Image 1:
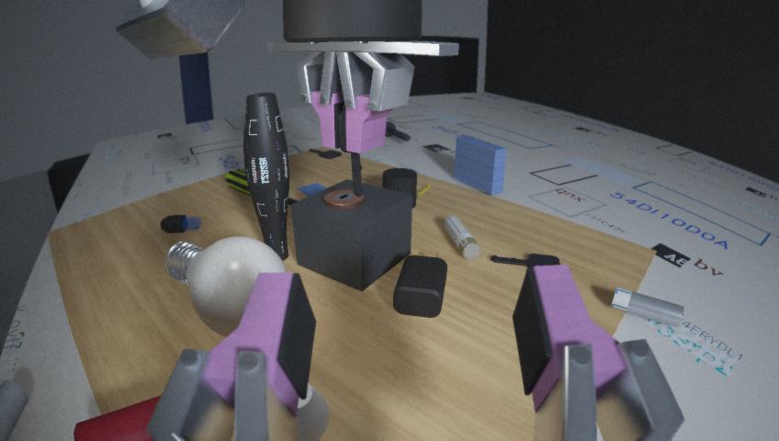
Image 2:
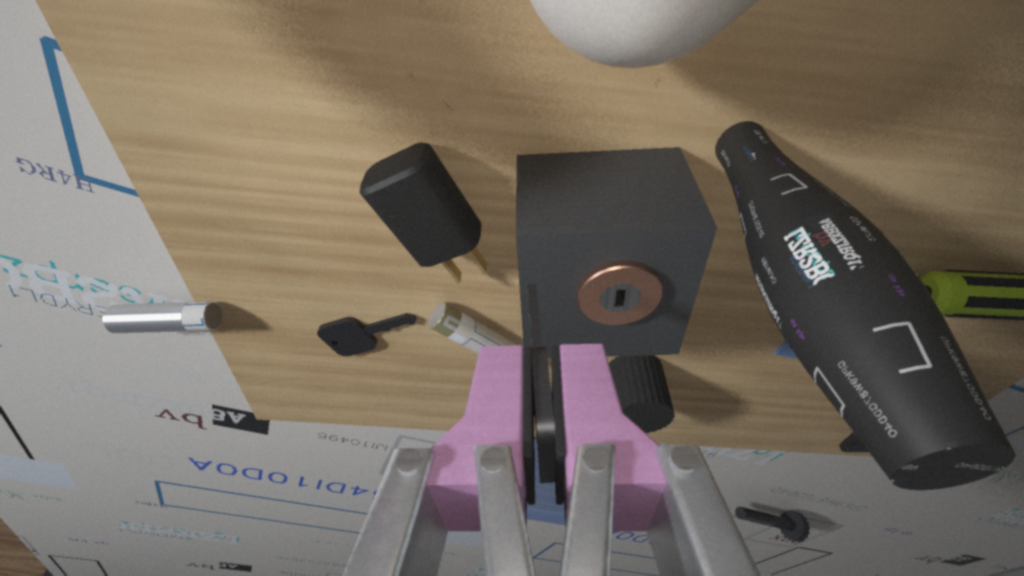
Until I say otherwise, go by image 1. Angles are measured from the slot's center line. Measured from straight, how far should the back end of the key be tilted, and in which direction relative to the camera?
2°, toward the camera

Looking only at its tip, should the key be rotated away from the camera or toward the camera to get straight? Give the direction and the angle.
Away from the camera, 2°

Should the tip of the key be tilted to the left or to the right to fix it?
The tip should be tilted to the left.

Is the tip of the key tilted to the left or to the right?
The tip is tilted to the right.

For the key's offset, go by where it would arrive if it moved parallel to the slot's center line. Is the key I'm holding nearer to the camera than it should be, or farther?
It's nearer than it should be.

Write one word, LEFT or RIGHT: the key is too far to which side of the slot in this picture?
RIGHT

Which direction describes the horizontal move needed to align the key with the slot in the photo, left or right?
Left

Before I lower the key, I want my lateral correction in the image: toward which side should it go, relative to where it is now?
The left.
